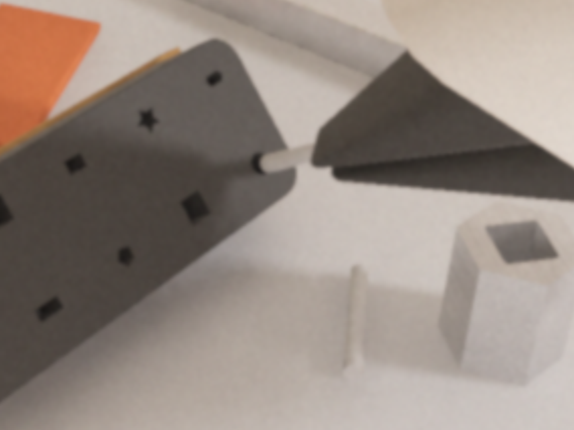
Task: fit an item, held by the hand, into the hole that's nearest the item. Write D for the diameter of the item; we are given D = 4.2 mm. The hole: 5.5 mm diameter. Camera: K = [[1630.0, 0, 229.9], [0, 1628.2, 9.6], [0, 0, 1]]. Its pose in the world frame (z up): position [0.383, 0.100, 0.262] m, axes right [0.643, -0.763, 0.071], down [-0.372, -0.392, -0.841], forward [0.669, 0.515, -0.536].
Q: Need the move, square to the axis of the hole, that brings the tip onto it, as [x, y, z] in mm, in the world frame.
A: [-0.7, 0.6, 0.6]
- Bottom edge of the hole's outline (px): [264, 174]

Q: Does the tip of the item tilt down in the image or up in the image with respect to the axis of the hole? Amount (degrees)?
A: Up, 3°

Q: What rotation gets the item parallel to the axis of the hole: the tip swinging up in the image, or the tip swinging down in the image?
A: Down
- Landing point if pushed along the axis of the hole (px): [263, 165]

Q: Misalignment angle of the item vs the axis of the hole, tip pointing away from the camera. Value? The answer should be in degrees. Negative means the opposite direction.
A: 2
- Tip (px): [268, 163]
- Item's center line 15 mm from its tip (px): [307, 153]
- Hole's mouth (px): [260, 163]
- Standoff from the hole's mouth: 2 mm
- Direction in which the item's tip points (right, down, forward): [-0.60, 0.23, 0.77]
